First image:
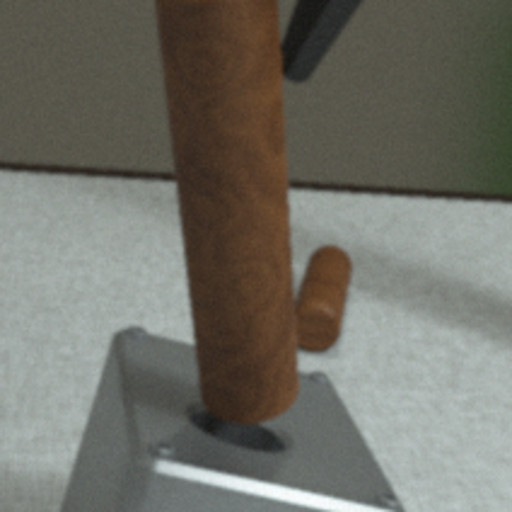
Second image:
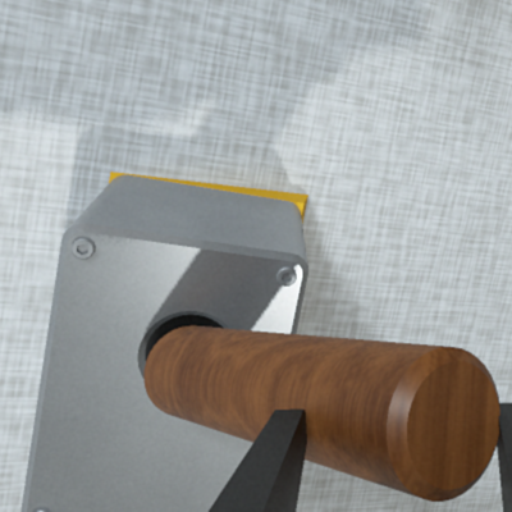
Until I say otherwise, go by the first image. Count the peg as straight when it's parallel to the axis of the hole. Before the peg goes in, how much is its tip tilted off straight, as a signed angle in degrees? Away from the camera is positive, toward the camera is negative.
+29°
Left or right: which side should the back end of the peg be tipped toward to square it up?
Right
